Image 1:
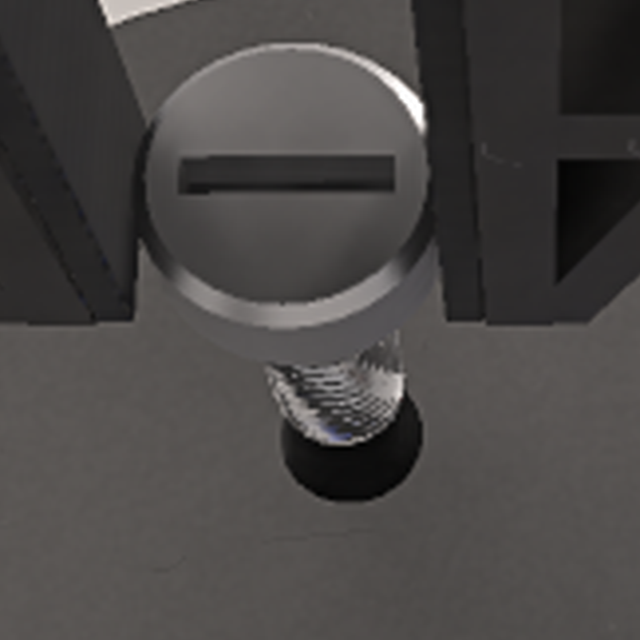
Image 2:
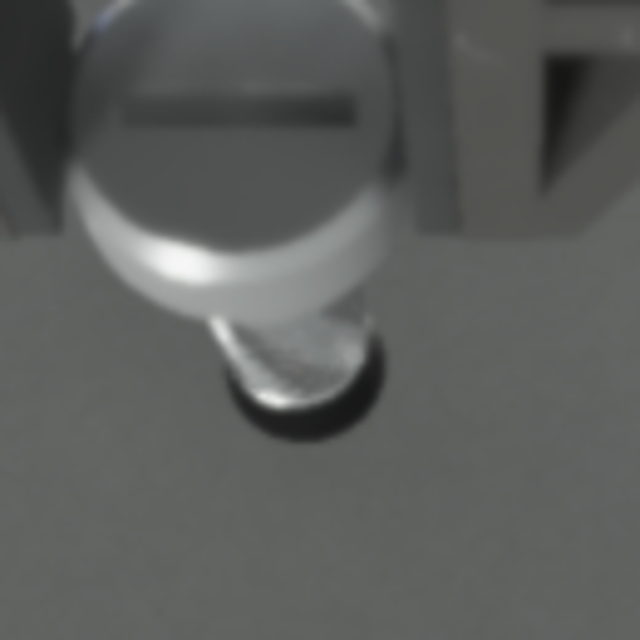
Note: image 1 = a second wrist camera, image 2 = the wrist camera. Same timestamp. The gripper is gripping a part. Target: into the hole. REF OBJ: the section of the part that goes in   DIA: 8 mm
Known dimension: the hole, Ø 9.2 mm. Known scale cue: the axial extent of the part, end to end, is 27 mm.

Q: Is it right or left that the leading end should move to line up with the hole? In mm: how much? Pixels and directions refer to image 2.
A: Right, 0.2 mm
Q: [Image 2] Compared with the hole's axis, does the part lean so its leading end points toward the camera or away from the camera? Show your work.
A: If it were straight, the part would be seen about 19° from end-on
It's seen about 22° from end-on
Its rear end leans 22 - 19 = 3° away from the camera, so its leading end points toward the camera
Final answer: Toward
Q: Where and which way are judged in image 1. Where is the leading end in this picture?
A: (341, 387)
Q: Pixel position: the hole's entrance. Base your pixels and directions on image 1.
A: (351, 436)
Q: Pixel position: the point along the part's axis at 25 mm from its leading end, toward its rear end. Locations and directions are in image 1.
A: (292, 195)
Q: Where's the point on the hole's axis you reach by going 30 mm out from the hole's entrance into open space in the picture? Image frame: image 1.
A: (288, 199)
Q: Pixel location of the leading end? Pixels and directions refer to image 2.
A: (296, 340)
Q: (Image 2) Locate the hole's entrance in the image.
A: (305, 365)
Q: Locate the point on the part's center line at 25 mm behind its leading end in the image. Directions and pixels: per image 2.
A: (239, 129)
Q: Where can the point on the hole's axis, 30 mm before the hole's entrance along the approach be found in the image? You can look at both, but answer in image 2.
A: (251, 152)
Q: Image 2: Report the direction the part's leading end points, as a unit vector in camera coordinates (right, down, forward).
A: [0.00, 0.28, 0.96]
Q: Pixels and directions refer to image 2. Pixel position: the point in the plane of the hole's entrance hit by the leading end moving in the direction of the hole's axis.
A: (305, 375)
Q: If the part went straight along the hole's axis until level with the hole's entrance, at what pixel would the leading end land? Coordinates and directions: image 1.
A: (352, 427)
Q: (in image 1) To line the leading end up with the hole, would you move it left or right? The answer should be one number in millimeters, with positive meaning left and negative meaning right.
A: 0.2
